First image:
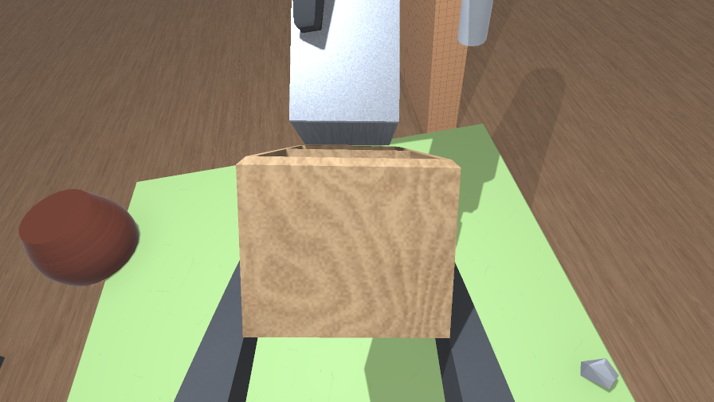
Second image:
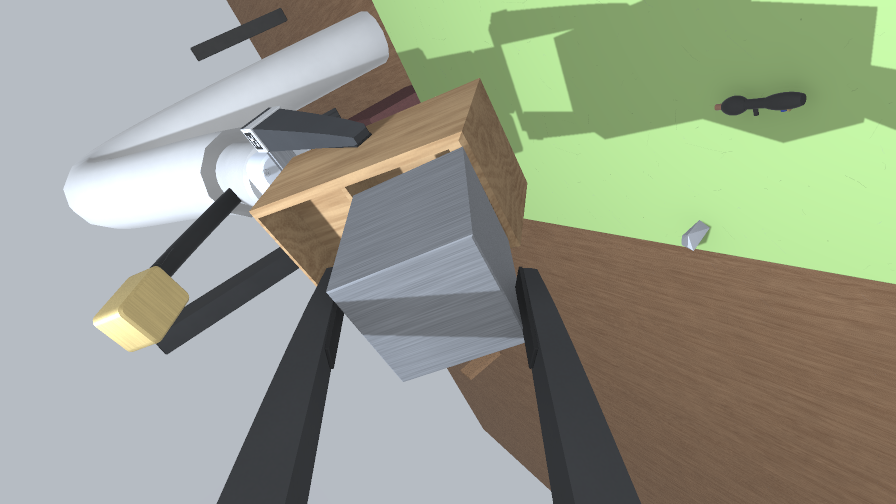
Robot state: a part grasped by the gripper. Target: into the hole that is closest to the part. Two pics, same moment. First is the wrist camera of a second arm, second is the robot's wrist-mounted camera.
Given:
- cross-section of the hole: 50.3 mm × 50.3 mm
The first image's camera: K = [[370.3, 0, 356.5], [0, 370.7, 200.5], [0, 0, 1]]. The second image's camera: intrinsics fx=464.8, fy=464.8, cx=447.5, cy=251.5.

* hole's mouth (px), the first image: [348, 147]
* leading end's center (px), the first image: [345, 135]
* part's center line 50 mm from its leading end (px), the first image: [347, 36]
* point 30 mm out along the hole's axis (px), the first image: [349, 82]
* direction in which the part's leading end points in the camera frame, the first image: [-0.01, 1.00, -0.06]
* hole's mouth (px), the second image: [423, 216]
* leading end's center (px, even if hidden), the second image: [433, 218]
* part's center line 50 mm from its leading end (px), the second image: [433, 301]
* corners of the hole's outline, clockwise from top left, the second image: [344, 187], [448, 149], [500, 245], [404, 268]
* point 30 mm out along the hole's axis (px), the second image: [406, 264]
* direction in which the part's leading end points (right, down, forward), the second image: [-0.02, -0.60, 0.80]
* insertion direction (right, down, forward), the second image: [0.19, -0.67, 0.72]
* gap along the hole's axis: 6 mm
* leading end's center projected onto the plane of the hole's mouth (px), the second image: [436, 209]
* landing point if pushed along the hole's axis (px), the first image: [345, 147]
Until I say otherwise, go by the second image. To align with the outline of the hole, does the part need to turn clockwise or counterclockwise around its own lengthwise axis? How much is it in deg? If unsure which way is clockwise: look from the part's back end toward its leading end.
counterclockwise, 1 deg
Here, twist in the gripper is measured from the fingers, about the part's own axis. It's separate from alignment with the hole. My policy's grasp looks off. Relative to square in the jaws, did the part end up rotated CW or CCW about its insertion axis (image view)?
CCW
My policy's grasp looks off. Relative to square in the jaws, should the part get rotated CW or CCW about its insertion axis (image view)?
CW
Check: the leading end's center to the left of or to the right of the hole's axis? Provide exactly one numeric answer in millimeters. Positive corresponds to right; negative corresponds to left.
4
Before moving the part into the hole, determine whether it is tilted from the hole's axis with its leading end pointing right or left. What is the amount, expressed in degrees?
left, 10 deg
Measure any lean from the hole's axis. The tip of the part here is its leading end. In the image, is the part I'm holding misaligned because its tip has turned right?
No
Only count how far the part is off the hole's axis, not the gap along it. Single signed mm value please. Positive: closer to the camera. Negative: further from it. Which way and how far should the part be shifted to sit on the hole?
-6
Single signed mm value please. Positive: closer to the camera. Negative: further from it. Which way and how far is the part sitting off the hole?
6
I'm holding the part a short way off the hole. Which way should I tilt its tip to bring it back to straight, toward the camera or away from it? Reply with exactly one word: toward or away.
toward
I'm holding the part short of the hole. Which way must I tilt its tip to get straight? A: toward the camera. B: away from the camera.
A
